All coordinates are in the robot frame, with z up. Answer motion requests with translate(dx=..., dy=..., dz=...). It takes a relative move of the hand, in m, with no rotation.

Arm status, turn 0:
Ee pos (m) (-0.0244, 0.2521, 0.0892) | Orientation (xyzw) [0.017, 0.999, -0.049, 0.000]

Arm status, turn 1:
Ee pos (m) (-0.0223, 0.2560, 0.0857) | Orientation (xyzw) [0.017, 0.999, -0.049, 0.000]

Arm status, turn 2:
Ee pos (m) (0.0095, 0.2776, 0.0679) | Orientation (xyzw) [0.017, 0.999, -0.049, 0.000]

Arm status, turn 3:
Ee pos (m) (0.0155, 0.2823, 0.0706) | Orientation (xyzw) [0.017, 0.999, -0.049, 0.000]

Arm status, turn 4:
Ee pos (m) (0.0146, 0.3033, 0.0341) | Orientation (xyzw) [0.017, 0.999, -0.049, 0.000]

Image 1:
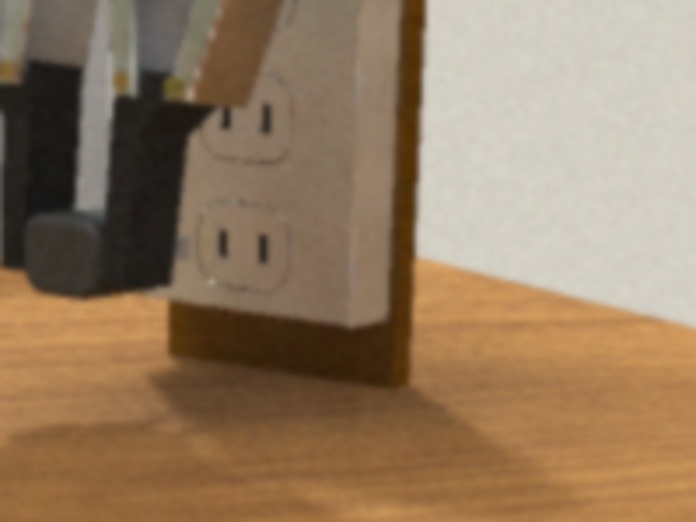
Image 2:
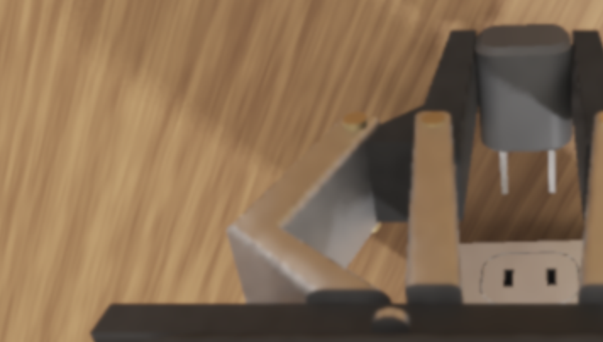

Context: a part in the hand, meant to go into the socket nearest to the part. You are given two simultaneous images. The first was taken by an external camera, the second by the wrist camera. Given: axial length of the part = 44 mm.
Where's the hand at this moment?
(0.0146, 0.3033, 0.0341)
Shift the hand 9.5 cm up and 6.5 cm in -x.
translate(dx=-0.0650, dy=0.0000, dz=0.0950)
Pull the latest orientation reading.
[0.017, 0.999, -0.049, 0.000]
